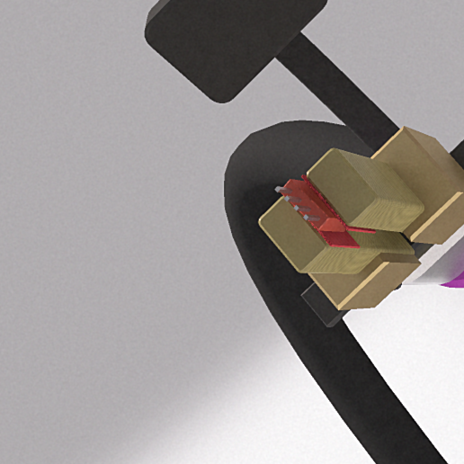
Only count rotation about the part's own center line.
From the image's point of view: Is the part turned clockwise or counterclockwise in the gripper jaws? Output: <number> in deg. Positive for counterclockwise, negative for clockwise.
4.7
